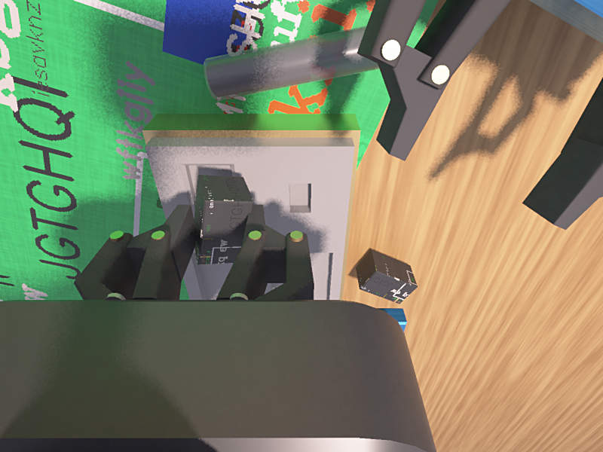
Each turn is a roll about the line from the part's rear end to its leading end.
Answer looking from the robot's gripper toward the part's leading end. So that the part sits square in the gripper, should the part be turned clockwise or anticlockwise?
anticlockwise
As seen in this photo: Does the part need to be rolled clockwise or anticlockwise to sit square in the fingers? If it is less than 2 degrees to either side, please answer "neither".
anticlockwise
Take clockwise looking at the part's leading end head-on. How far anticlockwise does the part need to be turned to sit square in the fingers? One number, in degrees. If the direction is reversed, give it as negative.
-15
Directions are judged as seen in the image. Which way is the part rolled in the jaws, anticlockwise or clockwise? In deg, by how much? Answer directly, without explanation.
clockwise, 15 degrees
